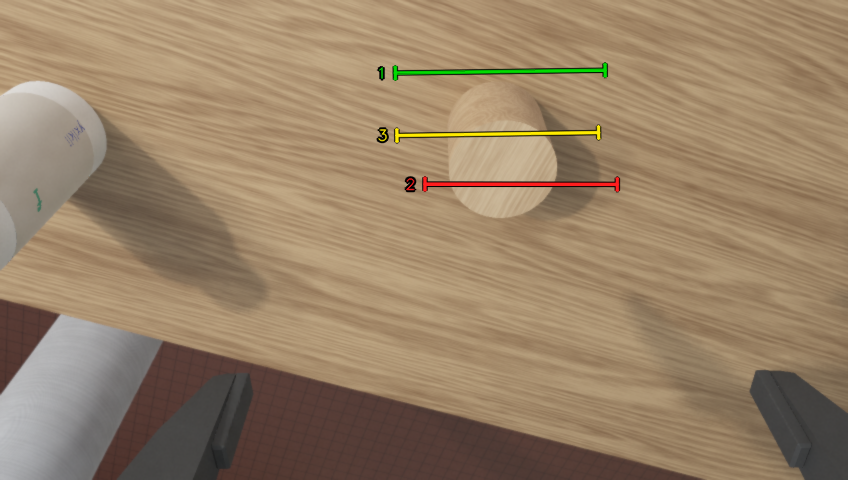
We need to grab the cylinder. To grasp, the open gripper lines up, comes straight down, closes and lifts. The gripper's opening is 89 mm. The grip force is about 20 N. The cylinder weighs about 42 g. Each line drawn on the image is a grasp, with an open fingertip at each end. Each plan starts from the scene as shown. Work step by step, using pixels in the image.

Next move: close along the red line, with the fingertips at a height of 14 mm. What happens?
Open fingertips: (424, 184) and (617, 184)
Way in: clear.
The fingers overlap it by 32 mm from their tips.
They only catch its edge, so the first finger pushes it aside.
Answer: A finger catches its edge, and pushes it aside.

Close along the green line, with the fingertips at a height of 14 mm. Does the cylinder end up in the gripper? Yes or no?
Open fingertips: (395, 73) and (605, 70)
Way in: clear.
Between the pads: nothing. They close 6 mm to the side of it.
Answer: No
